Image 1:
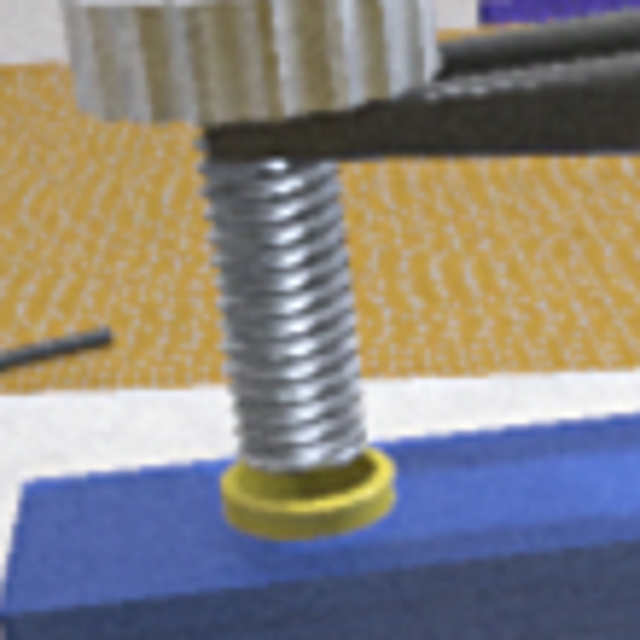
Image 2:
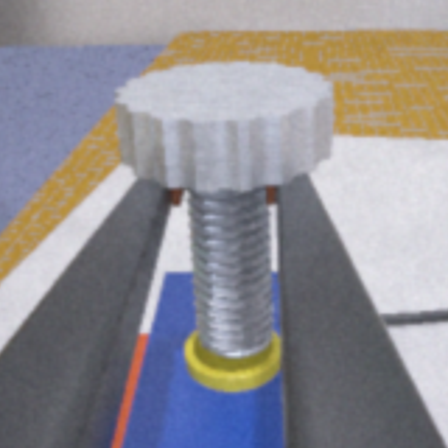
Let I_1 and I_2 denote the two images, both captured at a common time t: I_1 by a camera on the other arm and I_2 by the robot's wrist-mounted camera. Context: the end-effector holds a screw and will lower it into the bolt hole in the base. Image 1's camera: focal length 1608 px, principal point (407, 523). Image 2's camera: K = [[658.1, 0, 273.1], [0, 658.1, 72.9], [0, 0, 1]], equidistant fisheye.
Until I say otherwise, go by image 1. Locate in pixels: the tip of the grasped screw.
(303, 448)
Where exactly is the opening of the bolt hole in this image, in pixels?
(306, 472)
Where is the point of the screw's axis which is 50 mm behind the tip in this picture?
(260, 103)
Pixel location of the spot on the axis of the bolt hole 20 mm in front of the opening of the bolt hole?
(293, 343)
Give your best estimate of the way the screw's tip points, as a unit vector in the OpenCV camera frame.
[0.08, 0.90, 0.43]
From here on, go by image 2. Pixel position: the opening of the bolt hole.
(232, 345)
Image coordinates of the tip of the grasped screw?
(235, 335)
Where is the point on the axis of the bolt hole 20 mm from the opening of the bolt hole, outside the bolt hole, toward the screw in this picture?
(228, 283)
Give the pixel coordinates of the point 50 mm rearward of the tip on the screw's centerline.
(226, 158)
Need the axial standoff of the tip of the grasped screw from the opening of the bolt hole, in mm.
3.5 mm
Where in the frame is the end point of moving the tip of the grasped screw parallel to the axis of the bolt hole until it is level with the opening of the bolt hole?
(236, 345)
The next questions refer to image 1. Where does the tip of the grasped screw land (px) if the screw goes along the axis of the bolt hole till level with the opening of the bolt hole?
(305, 470)
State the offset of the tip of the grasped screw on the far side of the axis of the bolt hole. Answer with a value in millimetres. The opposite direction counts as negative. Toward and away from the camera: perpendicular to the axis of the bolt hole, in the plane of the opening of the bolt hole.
1.0
